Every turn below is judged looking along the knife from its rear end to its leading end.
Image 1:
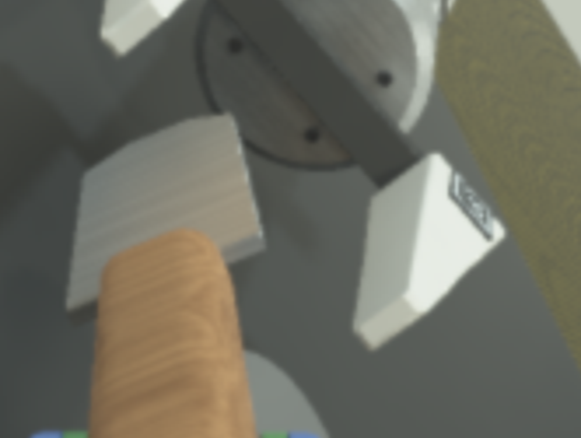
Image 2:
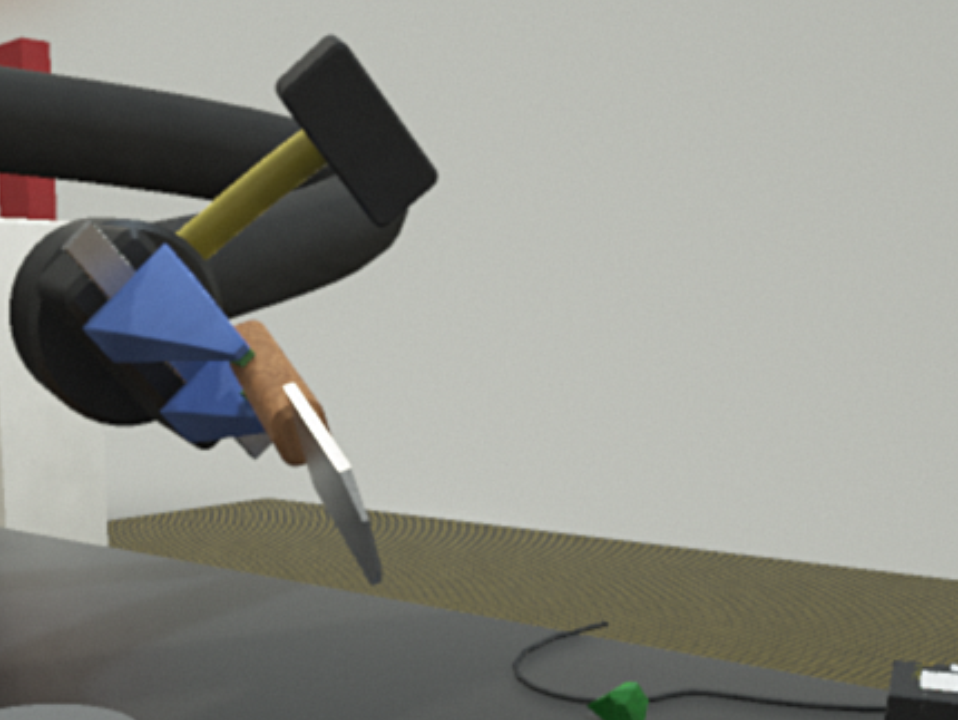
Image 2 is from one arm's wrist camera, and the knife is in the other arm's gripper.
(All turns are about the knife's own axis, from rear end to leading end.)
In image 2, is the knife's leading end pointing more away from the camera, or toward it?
toward

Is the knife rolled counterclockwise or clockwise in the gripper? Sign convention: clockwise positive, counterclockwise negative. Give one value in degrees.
-23

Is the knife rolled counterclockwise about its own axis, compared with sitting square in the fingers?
yes
